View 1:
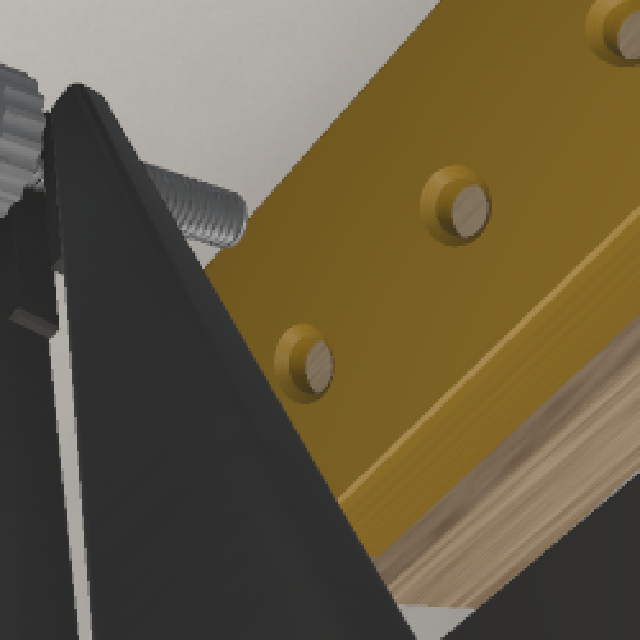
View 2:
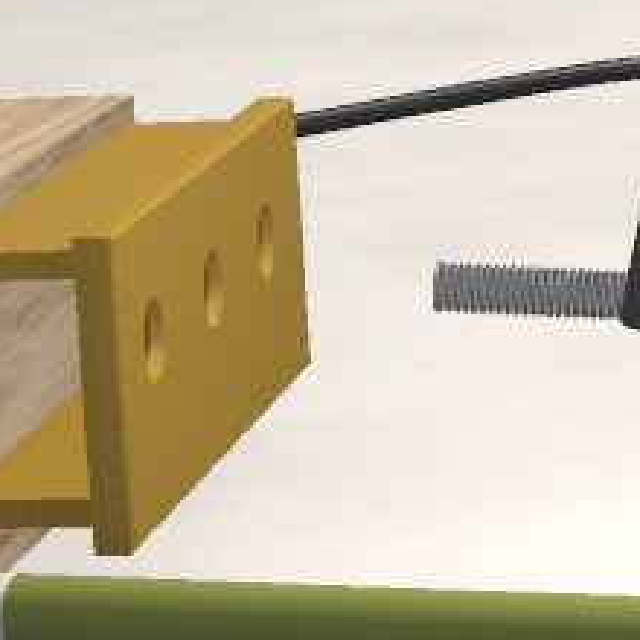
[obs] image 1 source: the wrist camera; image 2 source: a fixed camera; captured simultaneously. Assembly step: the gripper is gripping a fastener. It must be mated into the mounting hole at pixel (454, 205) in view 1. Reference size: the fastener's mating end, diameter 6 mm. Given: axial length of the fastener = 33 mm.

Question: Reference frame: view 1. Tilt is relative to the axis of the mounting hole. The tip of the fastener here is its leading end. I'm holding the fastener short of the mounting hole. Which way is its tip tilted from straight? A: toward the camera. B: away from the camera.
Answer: A

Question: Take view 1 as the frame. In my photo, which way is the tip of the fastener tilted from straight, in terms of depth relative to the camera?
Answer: Toward the camera

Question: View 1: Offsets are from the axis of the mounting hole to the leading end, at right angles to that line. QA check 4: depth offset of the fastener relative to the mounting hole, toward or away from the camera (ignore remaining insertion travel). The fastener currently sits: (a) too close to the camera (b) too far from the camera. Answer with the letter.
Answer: b

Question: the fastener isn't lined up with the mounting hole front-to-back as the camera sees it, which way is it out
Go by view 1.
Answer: back, away from the camera

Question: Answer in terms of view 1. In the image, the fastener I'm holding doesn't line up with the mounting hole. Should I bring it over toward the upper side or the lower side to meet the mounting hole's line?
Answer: upper

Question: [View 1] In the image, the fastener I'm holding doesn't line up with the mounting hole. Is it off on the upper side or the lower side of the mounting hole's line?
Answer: lower
